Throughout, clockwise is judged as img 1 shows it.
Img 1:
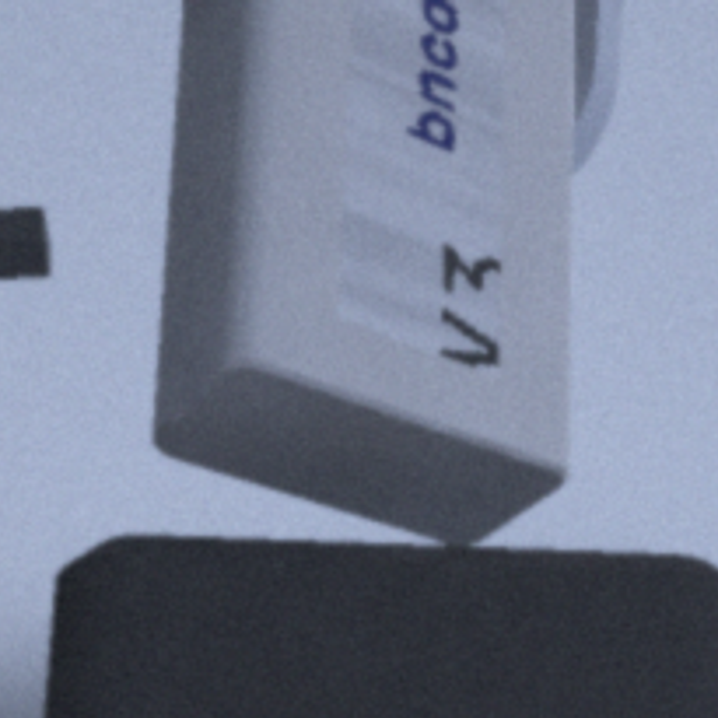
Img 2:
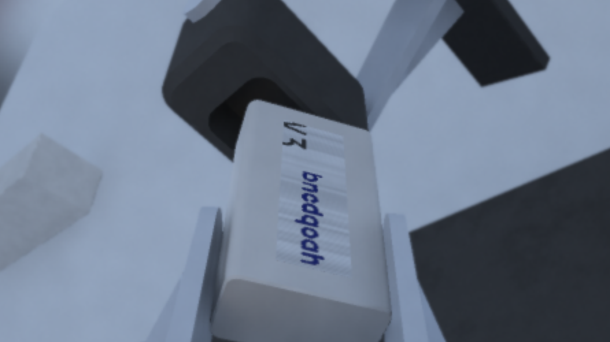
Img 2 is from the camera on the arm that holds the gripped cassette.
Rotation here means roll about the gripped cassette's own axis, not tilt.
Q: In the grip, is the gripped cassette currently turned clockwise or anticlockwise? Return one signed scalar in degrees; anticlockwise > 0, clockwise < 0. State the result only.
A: 16
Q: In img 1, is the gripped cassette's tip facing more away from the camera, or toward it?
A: toward
